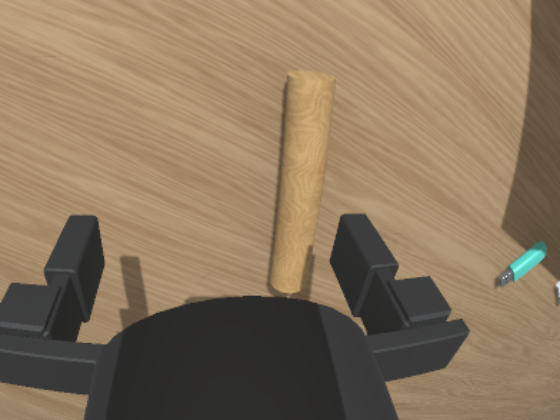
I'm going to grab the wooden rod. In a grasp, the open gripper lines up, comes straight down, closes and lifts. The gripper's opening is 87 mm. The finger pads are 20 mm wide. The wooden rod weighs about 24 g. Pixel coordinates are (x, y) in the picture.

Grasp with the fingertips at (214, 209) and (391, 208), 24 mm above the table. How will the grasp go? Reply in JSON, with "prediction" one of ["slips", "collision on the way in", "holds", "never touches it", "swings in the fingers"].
{"prediction": "never touches it"}
